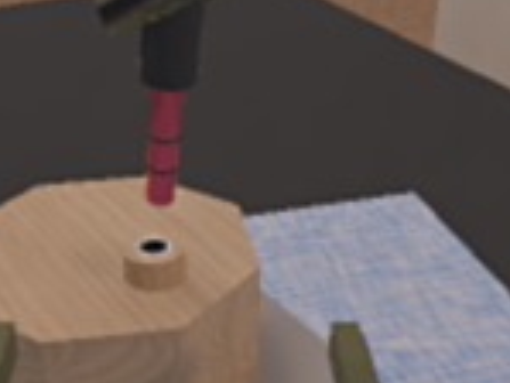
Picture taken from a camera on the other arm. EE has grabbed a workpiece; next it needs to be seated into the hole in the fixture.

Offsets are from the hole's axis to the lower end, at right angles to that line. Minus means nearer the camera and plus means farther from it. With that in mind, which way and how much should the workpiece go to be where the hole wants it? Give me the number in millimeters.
+5.7 mm
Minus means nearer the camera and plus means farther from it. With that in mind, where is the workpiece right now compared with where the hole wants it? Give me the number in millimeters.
-5.7 mm
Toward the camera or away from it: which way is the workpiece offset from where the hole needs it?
Toward
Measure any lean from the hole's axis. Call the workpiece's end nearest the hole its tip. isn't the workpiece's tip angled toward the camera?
no
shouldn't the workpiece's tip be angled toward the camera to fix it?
yes
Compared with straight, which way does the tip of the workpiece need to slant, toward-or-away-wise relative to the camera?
Toward the camera
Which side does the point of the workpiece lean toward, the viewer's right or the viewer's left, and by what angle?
The viewer's left, 5°
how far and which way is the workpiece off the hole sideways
2.0 mm right
